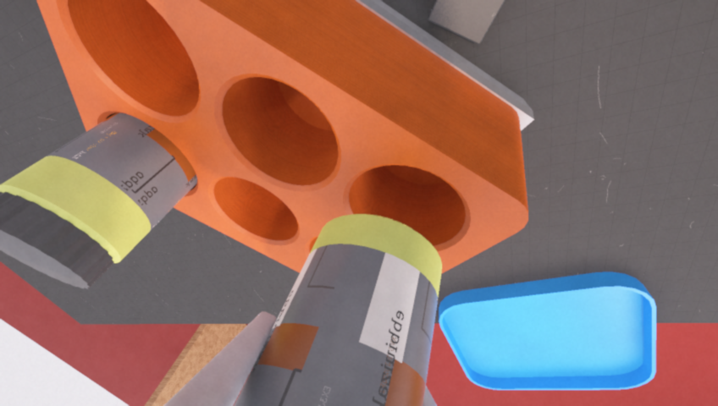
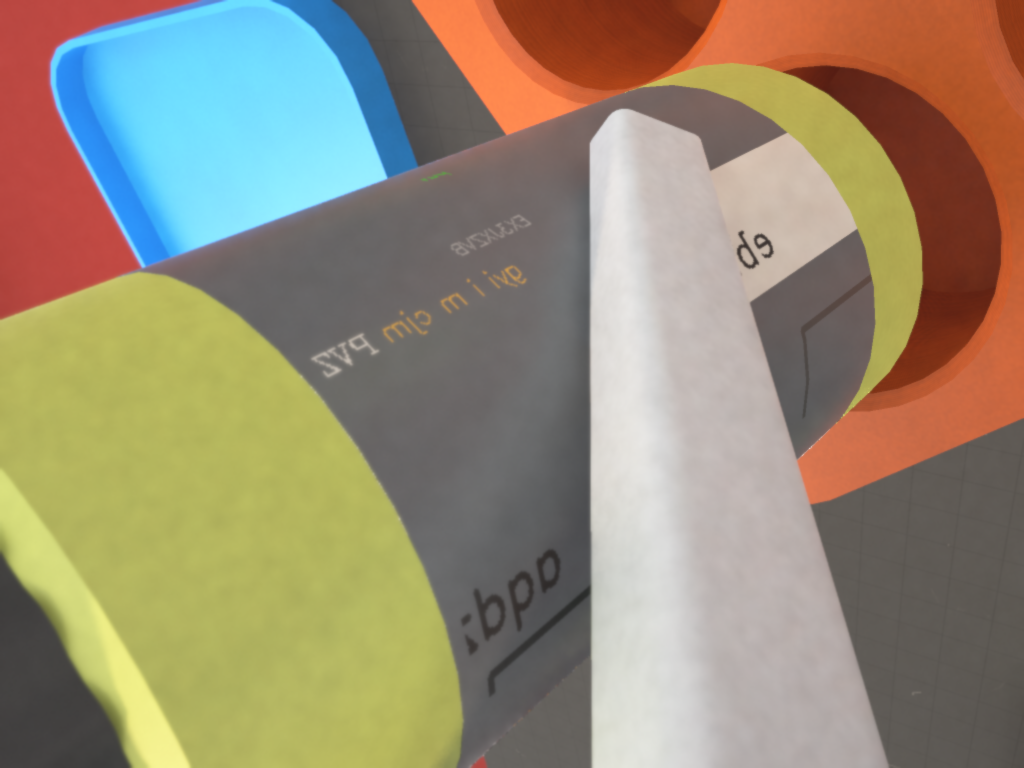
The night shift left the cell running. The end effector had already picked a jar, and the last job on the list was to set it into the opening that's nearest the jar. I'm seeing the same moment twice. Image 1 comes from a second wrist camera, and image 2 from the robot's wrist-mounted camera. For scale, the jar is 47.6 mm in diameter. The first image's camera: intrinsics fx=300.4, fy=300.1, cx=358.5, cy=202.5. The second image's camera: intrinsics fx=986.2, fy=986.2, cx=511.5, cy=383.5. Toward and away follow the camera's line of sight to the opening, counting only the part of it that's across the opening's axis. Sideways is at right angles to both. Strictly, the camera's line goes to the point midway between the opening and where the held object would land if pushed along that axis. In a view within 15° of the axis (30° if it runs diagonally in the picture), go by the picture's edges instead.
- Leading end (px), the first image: (379, 252)
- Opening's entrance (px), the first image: (402, 214)
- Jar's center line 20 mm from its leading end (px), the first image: (364, 300)
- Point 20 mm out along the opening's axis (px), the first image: (392, 253)
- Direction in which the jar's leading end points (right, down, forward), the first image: [0.30, -0.70, 0.65]
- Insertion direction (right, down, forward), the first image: [0.30, -0.70, 0.65]
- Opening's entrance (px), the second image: (816, 244)
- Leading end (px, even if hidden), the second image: (743, 250)
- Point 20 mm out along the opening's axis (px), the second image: (744, 291)
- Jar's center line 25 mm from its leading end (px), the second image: (630, 319)
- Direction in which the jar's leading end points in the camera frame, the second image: [0.66, -0.40, 0.63]
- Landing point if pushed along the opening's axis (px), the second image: (815, 206)
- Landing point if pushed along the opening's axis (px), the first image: (390, 215)

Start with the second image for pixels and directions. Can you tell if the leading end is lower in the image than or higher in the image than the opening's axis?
Higher

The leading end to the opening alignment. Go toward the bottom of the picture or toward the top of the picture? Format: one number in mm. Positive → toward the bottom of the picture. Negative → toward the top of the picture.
4.6

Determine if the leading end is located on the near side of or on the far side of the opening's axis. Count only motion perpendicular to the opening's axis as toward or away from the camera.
Near side
